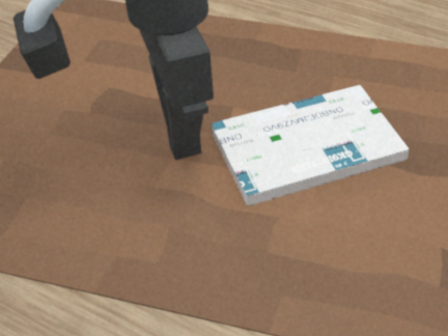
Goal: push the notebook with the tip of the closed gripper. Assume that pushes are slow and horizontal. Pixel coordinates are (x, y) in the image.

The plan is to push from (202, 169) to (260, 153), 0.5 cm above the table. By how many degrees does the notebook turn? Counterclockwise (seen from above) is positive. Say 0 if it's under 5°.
0
